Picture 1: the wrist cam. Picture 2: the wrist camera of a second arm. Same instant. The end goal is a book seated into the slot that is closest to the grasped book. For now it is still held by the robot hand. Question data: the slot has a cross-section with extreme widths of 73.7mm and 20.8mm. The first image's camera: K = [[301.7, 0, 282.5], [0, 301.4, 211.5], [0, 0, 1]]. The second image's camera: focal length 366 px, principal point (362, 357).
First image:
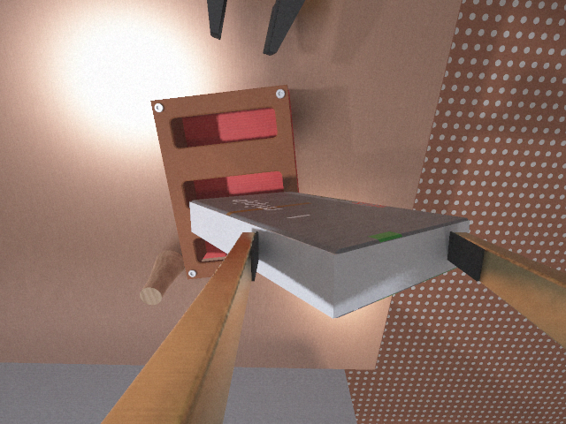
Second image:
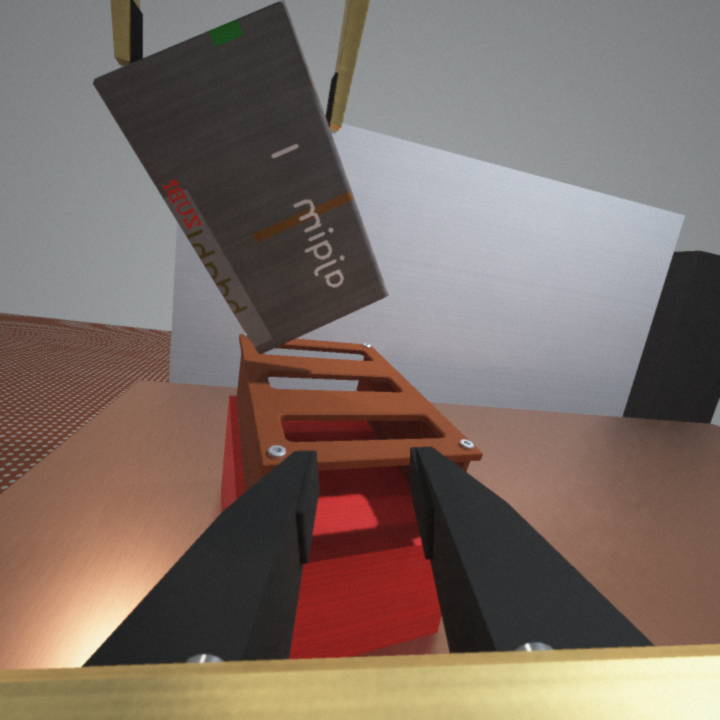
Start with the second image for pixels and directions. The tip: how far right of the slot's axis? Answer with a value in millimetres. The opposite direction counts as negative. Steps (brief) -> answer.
Tip at (321, 319), slot at (337, 381)
Gap along the axis ≈ 31.6 mm
Pushed straight in, it lands at (311, 373)
Its miss has a component of 26.2 px left
Scale that way ≈ 1.82 px/mm
Offset = 26.2 / 1.82 = 14.4 mm
So: -14.4
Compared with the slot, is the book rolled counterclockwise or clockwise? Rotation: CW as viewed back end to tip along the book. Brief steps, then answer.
Across its tip, its midline runs from (259, 347) to (383, 291)
Matched to the slot, that would run from (259, 351) to (380, 289)
So it's rolled about 7° clockwise
So: clockwise
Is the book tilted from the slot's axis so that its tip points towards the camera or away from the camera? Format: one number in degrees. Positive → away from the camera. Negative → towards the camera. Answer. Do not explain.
13
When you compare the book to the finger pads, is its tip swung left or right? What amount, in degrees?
right, 34°
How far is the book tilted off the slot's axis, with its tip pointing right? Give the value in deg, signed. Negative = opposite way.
32
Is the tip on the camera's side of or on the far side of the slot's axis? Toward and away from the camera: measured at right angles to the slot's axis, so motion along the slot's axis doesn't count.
far side
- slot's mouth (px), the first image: (233, 190)
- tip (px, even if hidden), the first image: (246, 210)
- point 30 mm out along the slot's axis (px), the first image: (226, 198)
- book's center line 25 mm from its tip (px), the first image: (266, 216)
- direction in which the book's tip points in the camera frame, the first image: [-0.57, -0.14, 0.81]
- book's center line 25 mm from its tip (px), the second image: (301, 276)
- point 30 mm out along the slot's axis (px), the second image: (347, 329)
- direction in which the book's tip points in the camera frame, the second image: [0.35, 0.79, 0.50]
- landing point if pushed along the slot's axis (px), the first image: (251, 199)
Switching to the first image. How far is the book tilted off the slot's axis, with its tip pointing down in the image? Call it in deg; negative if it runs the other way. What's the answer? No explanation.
4
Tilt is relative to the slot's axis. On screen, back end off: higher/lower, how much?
Higher, 4°
